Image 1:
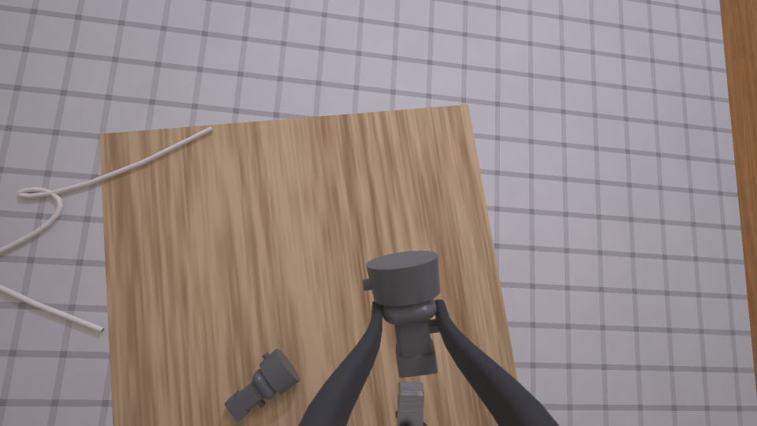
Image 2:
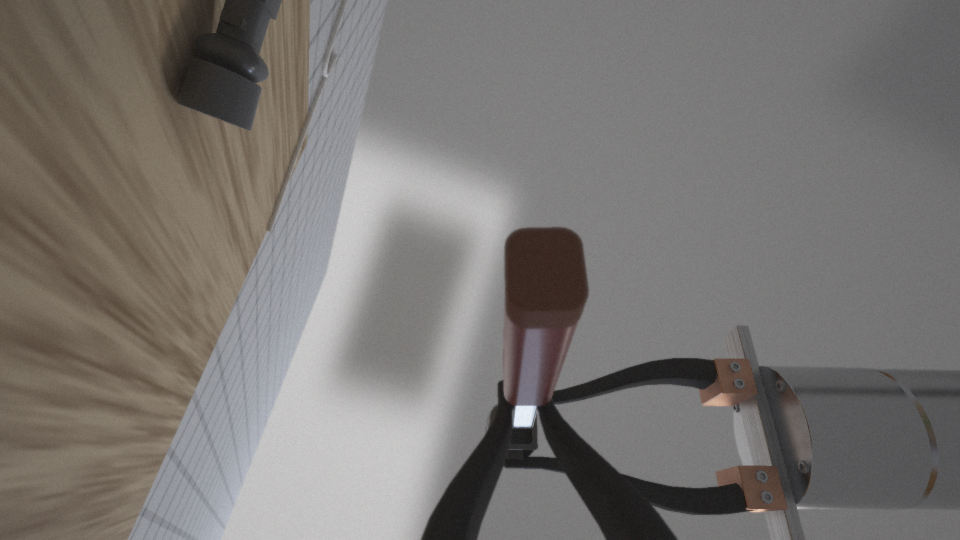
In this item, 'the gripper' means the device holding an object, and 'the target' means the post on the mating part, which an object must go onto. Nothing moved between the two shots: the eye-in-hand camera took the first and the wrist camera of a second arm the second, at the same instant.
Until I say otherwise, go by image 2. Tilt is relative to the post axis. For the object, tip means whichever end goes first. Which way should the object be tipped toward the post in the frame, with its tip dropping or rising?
rising
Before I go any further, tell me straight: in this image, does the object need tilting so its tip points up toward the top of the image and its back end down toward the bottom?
Yes
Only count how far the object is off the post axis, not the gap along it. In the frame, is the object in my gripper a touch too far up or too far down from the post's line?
down
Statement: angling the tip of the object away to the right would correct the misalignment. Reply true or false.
false
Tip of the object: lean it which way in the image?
Left
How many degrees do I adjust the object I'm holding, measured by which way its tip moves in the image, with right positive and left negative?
-4°
